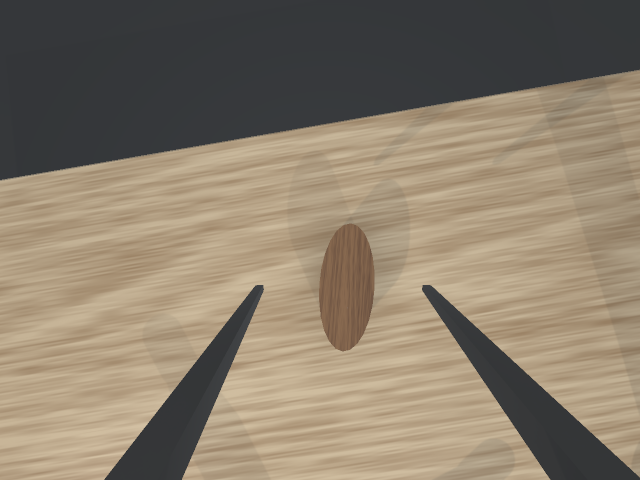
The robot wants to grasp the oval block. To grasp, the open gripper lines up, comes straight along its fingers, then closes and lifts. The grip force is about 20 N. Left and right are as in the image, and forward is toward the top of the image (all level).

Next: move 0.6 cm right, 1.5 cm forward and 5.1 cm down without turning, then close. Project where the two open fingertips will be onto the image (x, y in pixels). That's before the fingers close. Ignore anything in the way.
[285, 261] and [406, 261]

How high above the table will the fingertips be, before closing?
3.3 cm

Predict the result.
It's held firmly, and lifts cleanly.
